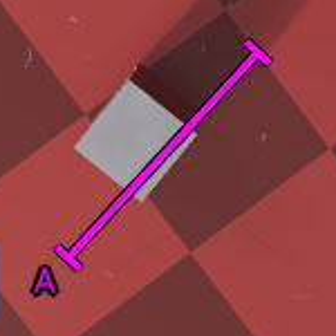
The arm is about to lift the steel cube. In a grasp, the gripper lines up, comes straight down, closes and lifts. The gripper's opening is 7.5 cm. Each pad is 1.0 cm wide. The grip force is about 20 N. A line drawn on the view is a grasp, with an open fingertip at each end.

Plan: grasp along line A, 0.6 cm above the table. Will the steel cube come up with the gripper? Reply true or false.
true
